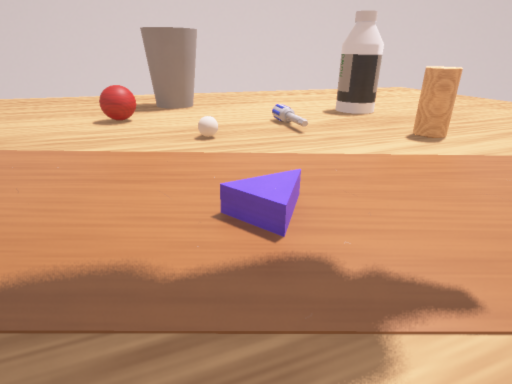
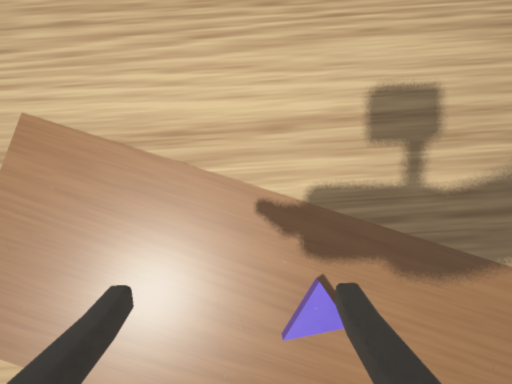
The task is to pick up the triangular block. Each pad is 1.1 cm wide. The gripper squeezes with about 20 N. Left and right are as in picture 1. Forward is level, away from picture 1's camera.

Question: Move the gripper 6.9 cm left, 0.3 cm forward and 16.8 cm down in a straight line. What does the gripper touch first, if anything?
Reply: The table
